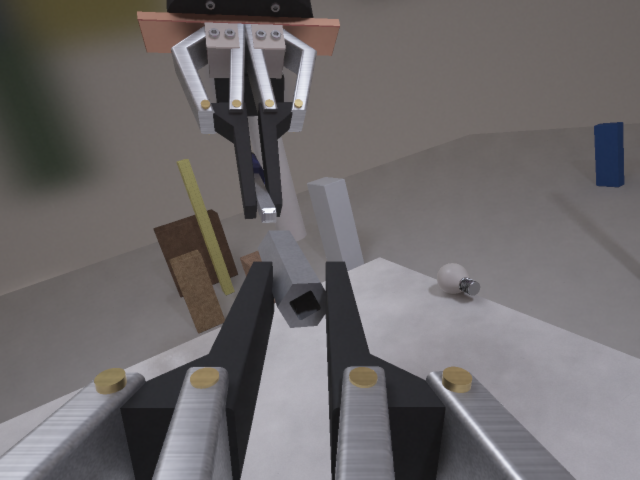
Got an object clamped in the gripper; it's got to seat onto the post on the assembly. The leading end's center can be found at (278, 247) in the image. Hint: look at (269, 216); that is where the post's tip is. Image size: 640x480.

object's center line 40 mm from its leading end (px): (302, 298)
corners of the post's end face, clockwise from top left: (262, 211), (275, 210), (275, 222), (263, 222)
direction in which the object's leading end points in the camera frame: [-0.26, -0.34, 0.91]
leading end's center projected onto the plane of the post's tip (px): (269, 224)
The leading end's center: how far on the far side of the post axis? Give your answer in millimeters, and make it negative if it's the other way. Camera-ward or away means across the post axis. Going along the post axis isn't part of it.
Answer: 3.3
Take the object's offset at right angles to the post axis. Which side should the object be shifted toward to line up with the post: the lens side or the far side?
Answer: the lens side
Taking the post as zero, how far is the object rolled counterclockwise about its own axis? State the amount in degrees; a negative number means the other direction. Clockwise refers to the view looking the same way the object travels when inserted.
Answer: 26
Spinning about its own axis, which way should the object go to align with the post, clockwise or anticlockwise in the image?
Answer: It should go clockwise.
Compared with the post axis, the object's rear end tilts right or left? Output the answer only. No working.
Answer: right
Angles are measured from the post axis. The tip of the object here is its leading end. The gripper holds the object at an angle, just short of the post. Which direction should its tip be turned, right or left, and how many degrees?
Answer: Right, 2 degrees
